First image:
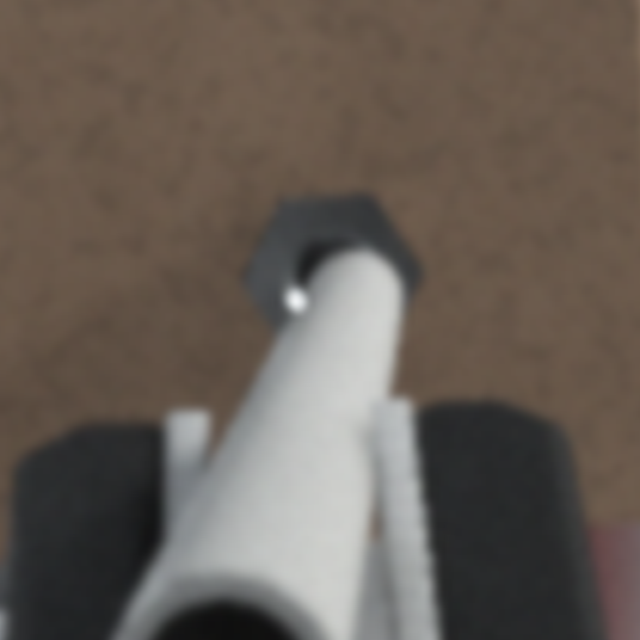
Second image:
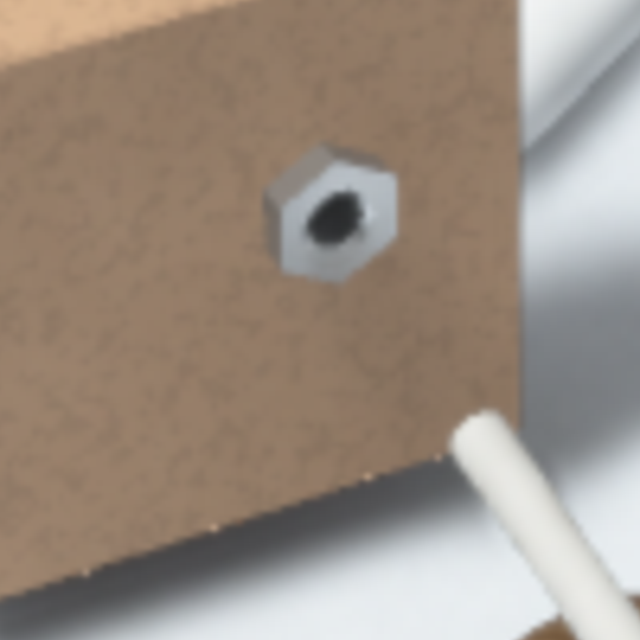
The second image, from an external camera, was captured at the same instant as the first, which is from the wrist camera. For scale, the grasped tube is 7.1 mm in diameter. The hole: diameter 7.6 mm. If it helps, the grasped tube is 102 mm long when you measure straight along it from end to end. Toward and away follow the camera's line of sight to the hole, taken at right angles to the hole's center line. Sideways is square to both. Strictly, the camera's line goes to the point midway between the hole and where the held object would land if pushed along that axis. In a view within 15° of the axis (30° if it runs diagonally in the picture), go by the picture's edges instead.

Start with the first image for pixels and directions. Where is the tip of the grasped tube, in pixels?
(355, 298)
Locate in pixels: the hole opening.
(333, 277)
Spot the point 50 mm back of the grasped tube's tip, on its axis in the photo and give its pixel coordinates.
(320, 403)
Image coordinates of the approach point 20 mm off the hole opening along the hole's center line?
(340, 305)
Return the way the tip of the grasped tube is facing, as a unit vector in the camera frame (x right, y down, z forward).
[0.02, -0.14, 0.99]
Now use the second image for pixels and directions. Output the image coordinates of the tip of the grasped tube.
(479, 437)
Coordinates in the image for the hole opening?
(338, 223)
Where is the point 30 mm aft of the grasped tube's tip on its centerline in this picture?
(599, 612)
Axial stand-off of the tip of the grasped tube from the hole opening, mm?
45.1 mm
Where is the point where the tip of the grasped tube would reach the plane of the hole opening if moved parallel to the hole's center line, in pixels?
(310, 228)
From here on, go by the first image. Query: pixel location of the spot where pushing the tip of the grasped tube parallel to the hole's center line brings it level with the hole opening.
(336, 238)
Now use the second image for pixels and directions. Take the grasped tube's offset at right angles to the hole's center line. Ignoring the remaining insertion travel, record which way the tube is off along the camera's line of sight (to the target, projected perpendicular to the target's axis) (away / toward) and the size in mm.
Toward, 2.4 mm
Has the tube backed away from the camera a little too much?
No
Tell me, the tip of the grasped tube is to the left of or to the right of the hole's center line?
Left
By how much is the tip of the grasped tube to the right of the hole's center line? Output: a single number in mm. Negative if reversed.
-3.1
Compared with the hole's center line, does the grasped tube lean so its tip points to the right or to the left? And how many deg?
Right, 3°
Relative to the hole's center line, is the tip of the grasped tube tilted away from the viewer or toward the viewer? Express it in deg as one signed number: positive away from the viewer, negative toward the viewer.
-3
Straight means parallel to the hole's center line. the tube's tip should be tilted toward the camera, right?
no
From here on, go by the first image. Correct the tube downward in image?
Yes
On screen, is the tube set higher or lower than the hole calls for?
higher
